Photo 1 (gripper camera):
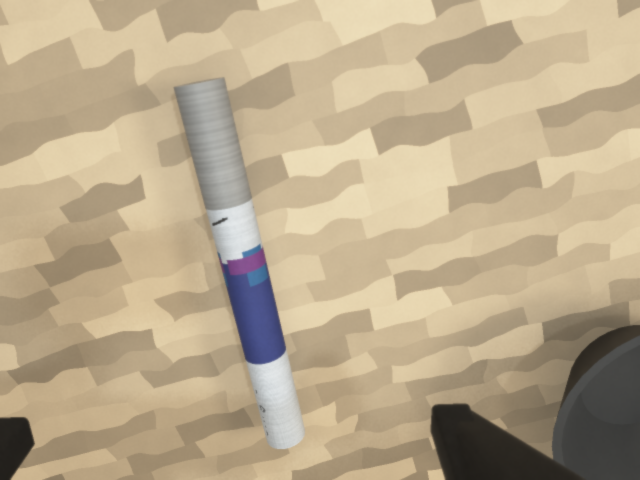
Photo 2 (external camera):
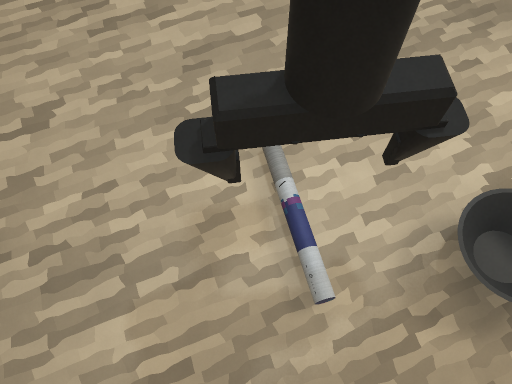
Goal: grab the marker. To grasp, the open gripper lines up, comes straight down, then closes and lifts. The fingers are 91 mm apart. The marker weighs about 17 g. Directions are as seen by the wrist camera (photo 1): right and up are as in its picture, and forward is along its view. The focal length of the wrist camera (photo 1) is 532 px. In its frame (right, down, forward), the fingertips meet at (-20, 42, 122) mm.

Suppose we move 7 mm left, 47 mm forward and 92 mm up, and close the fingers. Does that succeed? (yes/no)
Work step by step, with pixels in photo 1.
Open fingertips: (91, 85) and (378, 77)
Their height above the table: 7 mm
Way in: clear.
The fingers overlap it by 9 mm from their tips.
Width at the pads: 15 mm
Once gripped, the pads press on it head-on.
Weight: about 17 g
Center of mass: (247, 279), 69 mm horizontally from the middle of where it's gripped
The pads can hold that.
Answer: yes
